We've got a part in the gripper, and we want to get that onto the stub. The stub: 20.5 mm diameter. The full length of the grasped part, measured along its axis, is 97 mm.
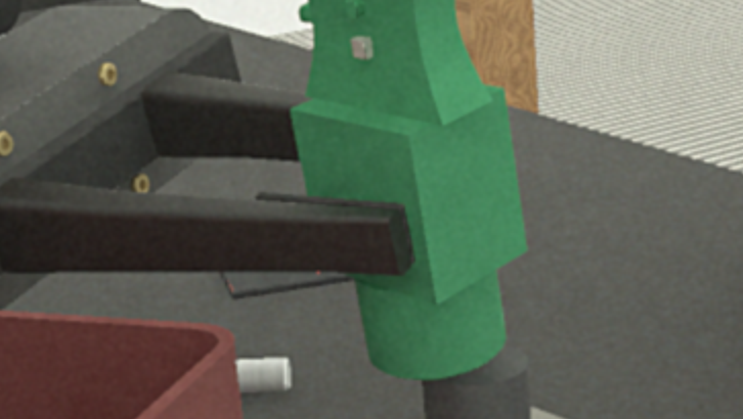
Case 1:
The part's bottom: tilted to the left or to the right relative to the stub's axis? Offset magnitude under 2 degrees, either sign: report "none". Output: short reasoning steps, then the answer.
Bottom at (437, 345)
50 mm back along its center line: (396, 100)
If it were straight, that would be at (418, 90)
The difference has a component of 22.7 px to the left
At about 5.55 px/mm, that's 22.7 / 5.55 = 4.1 mm
Its back end leans asin(4.1 / 50) = 5° that way, so its bottom points to the right
So: right
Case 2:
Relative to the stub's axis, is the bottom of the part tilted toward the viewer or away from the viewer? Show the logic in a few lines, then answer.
If it were straight, the part would be seen about 68° from end-on
It's seen about 62° from end-on
Its back end leans 68 - 62 = 6° toward the viewer, so its bottom points away from the viewer
So: away
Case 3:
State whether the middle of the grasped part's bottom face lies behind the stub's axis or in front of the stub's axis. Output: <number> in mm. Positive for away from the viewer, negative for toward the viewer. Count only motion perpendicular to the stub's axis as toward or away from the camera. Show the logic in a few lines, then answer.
Bottom at (437, 345), stub at (474, 363)
Gap along the axis ≈ 4.3 mm
Pushed straight on, it lands at (438, 365)
Its miss has a component of 0.0 px away from the viewer
Scale that way ≈ 2.07 px/mm
Offset = 0.0 / 2.07 = 0.0 mm
So: 0.0
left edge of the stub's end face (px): (420, 366)
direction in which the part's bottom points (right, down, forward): [0.16, 0.92, 0.37]
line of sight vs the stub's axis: 67 degrees
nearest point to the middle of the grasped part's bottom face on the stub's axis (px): (473, 342)
